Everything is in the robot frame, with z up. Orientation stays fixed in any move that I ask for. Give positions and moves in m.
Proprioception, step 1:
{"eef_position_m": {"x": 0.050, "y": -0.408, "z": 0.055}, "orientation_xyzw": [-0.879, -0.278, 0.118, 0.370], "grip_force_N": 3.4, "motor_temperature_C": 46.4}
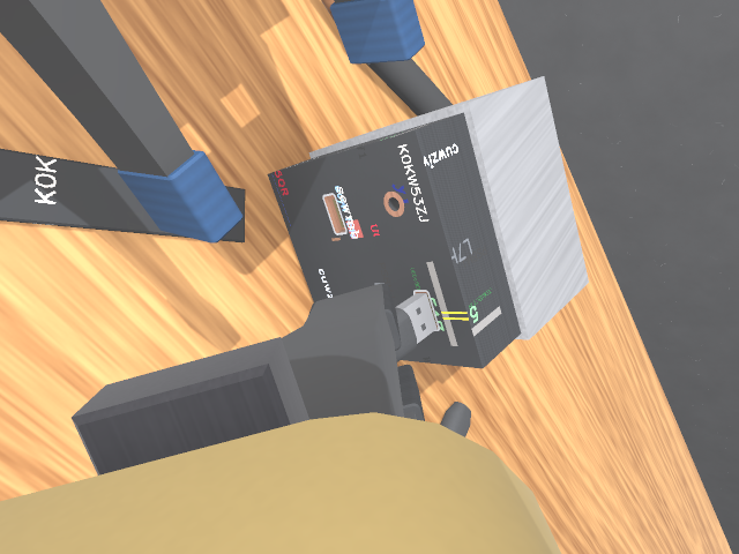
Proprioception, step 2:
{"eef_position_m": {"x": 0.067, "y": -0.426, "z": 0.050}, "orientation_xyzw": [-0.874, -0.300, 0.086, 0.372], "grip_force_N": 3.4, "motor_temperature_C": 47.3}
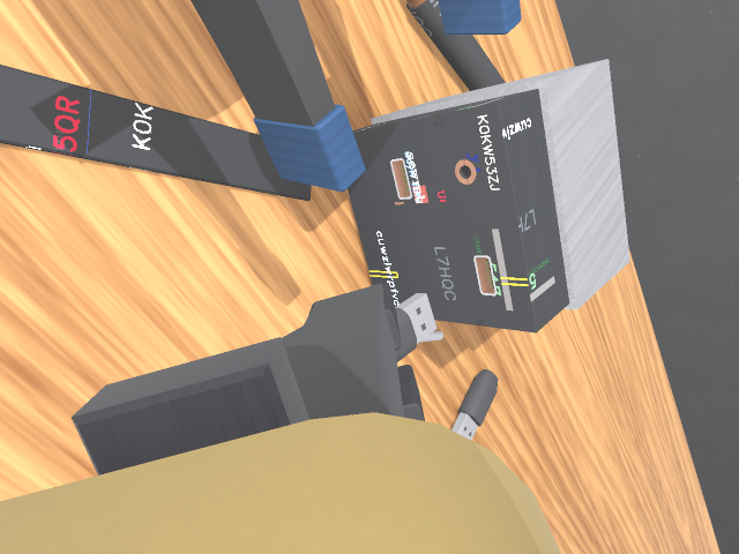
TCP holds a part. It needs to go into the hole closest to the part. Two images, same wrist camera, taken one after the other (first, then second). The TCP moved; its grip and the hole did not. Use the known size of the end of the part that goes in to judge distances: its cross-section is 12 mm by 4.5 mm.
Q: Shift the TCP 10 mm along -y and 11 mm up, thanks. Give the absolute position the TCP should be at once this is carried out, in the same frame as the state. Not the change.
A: {"x": 0.067, "y": -0.436, "z": 0.061}
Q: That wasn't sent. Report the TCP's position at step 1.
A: {"x": 0.050, "y": -0.408, "z": 0.055}
